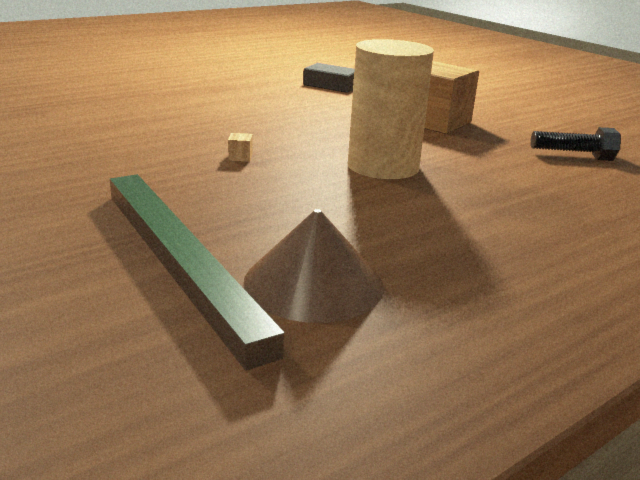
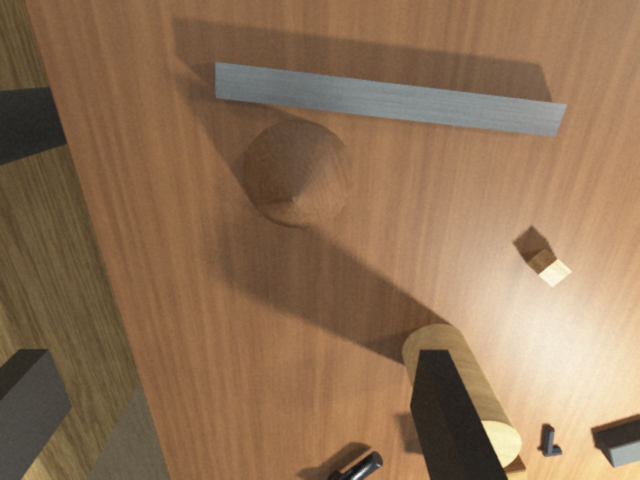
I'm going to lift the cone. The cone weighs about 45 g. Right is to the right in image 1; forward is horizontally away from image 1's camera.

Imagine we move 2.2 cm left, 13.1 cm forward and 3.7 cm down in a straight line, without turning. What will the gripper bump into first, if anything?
Nothing
